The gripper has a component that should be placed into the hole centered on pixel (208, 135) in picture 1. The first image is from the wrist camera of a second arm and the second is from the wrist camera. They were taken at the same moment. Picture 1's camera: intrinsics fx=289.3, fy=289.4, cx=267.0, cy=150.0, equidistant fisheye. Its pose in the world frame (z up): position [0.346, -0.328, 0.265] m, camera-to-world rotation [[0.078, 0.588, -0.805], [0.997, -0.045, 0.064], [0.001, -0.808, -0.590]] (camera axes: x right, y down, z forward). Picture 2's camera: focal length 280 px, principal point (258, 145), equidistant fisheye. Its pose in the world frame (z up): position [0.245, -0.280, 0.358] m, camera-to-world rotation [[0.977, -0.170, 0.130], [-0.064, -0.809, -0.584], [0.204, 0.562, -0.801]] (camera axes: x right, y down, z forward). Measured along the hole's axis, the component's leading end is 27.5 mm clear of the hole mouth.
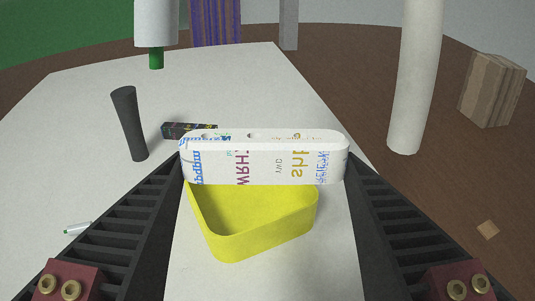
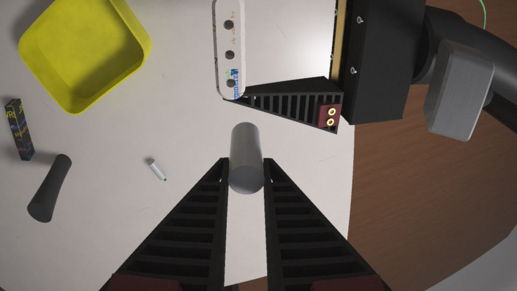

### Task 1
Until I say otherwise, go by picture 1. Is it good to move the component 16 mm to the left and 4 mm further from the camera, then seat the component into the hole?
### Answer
No. That move goes the wrong way. Swing the component's tail end 4° to the left and 2° further from the camera, pivoting on its tip. Move the component 16 mm to the right and 4 mm further from the camera. Then guide it straight in.
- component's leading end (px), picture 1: (156, 68)
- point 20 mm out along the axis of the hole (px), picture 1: (204, 82)
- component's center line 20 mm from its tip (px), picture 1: (156, 6)
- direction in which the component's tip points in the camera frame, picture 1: [-0.08, 0.89, 0.45]
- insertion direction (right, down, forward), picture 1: [-0.01, 0.90, 0.44]
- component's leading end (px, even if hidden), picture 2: (245, 127)
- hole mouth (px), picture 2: (230, 83)
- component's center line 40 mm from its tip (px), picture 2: (246, 173)
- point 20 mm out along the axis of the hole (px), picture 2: (228, 97)
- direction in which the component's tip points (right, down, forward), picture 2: [-0.05, -0.51, 0.86]
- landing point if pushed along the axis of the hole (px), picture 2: (245, 104)
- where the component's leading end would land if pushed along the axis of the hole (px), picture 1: (166, 145)
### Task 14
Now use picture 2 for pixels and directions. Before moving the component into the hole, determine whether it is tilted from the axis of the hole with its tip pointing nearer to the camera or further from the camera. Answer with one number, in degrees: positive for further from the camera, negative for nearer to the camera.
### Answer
4
